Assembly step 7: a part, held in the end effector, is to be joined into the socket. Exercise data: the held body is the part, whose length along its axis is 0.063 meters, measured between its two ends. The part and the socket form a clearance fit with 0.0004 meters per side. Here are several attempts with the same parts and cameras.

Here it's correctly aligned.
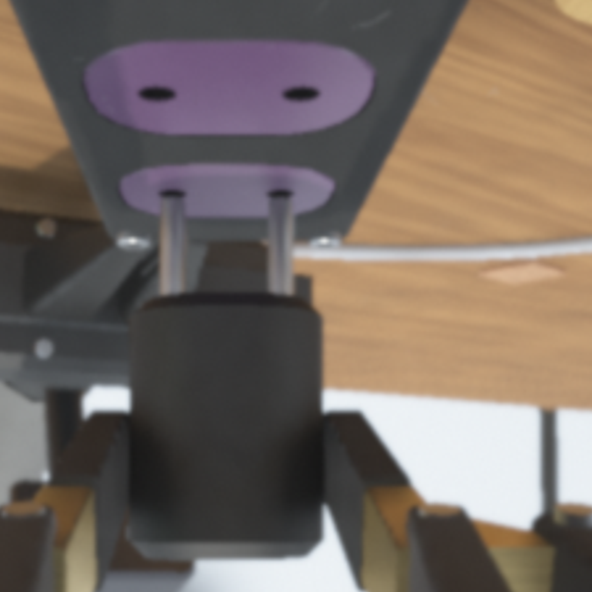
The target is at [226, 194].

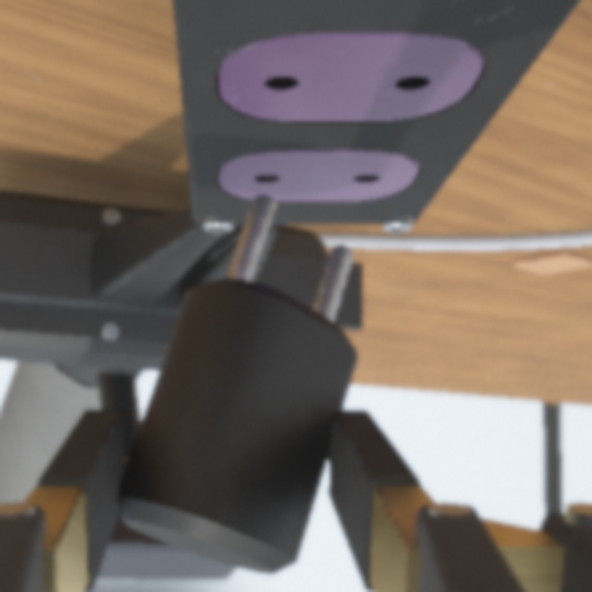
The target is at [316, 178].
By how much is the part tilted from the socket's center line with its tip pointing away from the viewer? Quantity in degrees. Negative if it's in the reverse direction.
12.4

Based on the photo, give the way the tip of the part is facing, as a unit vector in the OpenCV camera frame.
[0.30, -0.93, 0.22]

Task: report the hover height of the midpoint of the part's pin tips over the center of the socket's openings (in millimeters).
10.1 mm

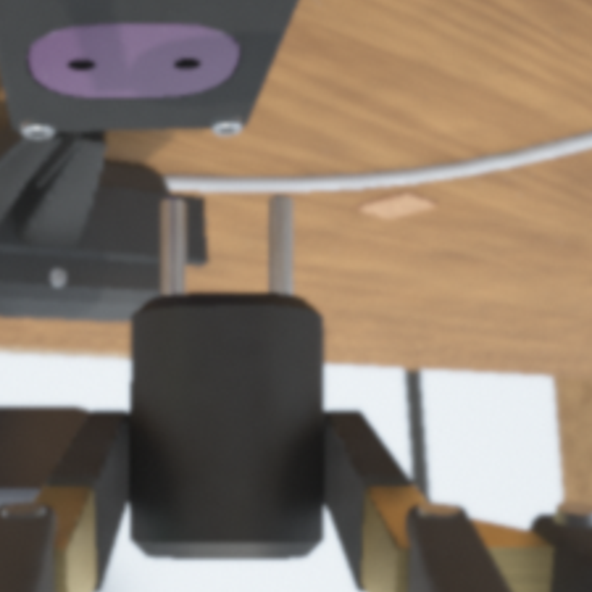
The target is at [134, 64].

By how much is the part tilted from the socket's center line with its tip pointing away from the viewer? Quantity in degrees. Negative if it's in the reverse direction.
0.5

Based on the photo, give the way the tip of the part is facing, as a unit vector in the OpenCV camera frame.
[0.00, -1.00, 0.05]

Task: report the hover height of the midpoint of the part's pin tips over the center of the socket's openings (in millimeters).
26.1 mm

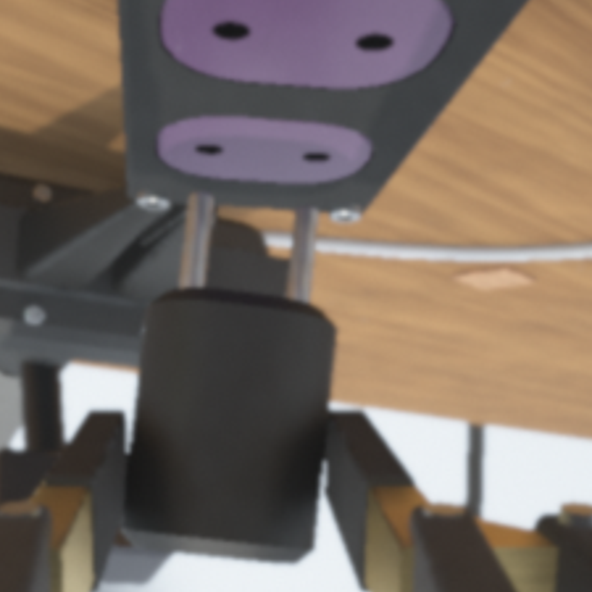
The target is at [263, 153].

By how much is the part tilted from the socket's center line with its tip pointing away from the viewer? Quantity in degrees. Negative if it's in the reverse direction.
1.1

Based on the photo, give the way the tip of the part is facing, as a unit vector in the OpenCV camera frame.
[0.11, -0.99, 0.08]

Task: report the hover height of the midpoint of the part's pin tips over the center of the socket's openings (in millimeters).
8.0 mm

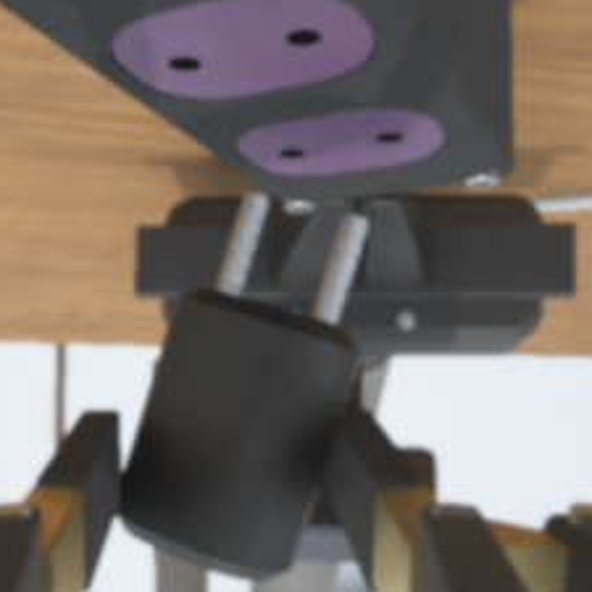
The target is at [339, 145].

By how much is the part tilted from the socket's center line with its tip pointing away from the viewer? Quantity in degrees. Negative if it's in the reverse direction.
-6.5

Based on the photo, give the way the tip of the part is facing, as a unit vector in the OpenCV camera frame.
[0.30, -0.95, -0.09]

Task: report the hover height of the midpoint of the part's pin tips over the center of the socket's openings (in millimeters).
15.3 mm

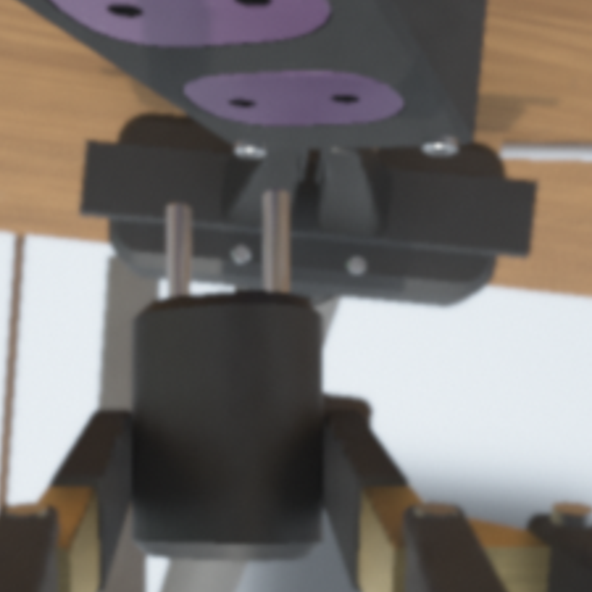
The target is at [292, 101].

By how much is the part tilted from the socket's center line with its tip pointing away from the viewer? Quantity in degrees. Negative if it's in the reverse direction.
6.4

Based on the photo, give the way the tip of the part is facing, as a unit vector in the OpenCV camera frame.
[0.00, -1.00, 0.05]

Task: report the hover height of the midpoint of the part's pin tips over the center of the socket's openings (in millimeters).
17.7 mm

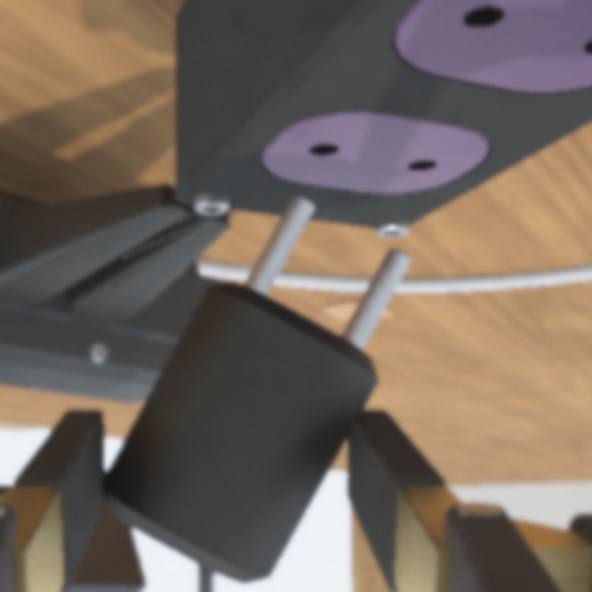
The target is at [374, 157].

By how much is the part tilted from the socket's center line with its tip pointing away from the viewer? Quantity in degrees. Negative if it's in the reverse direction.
-3.6

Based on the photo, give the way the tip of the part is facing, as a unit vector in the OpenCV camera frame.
[0.48, -0.88, -0.03]

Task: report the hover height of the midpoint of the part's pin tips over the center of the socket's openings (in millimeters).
10.6 mm

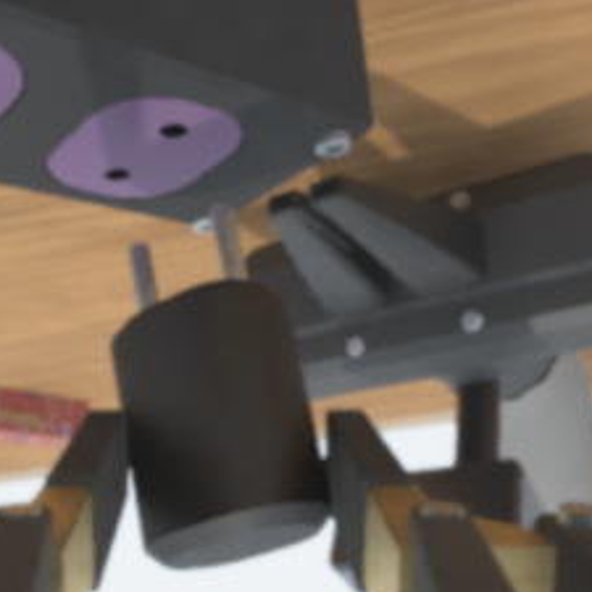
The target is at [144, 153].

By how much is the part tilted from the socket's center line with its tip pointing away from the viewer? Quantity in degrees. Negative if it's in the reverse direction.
8.2

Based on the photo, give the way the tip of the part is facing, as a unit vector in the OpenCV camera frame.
[-0.18, -0.93, 0.31]

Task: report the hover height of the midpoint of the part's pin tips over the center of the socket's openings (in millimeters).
11.5 mm
